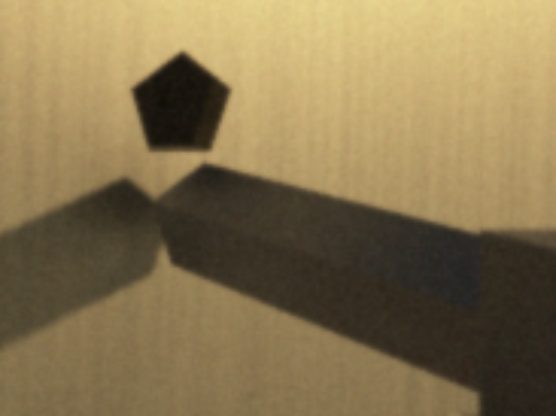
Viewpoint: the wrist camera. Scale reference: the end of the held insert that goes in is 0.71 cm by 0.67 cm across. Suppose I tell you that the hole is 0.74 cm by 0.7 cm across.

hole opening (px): [181, 106]
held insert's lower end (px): [203, 218]
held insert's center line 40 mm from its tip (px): [464, 306]
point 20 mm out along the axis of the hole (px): [296, 137]
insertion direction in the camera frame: [-0.26, -0.03, 0.97]
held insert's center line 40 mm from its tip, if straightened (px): [496, 336]
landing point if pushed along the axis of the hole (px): [168, 204]
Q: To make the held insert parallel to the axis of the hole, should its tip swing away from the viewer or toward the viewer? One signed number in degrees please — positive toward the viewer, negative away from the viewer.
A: 3.0
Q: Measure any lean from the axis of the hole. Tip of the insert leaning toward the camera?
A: No
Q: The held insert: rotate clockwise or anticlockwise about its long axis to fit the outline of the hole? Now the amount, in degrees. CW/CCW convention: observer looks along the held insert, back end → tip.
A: 0.0°
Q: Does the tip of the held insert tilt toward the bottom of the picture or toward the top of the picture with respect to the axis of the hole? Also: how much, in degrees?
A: down, 1.3°
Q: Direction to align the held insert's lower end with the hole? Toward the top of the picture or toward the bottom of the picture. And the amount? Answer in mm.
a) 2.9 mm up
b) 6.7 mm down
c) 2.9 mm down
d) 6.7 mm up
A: d
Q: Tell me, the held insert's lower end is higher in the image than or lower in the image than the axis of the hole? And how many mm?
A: lower, 6.7 mm
